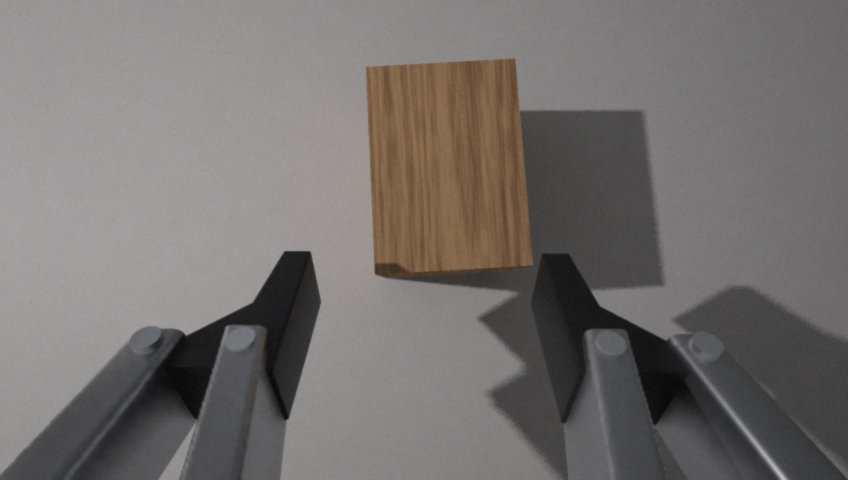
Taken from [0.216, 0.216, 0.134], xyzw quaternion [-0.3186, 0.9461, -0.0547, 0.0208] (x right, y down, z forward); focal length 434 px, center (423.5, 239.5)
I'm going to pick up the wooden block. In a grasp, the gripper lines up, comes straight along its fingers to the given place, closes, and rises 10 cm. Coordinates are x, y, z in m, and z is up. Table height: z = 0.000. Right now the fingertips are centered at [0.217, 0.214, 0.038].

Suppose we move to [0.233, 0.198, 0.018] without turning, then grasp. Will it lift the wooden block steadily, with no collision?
No

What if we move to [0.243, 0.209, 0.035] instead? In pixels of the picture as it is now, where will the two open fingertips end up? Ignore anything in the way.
[246, 193] and [452, 195]
